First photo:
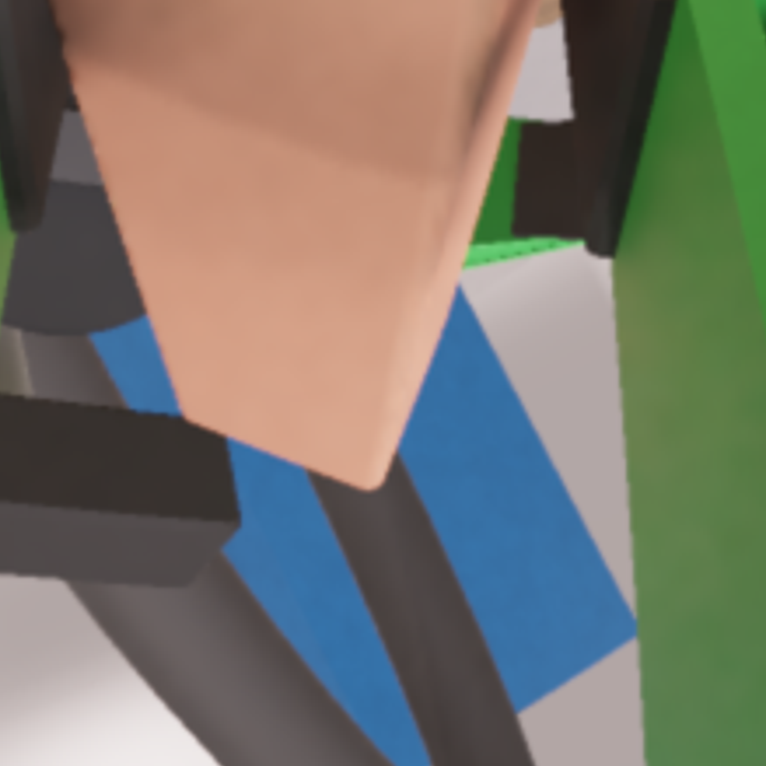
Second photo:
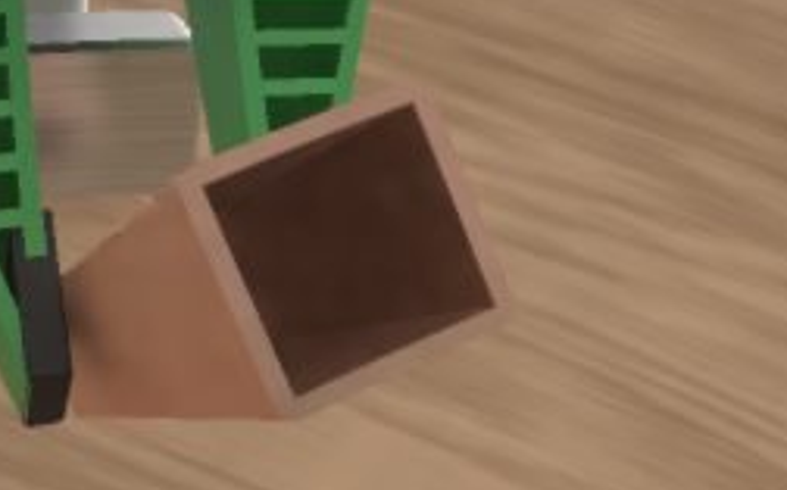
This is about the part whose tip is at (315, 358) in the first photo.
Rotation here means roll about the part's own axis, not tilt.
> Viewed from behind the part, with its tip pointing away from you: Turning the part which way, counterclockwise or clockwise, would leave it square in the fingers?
counterclockwise

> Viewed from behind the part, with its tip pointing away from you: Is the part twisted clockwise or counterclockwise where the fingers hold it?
clockwise

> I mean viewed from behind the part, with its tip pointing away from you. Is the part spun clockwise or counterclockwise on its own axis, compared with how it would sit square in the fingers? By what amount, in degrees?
clockwise, 19°

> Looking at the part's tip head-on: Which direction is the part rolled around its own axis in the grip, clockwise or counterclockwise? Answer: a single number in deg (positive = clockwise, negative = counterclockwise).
-19
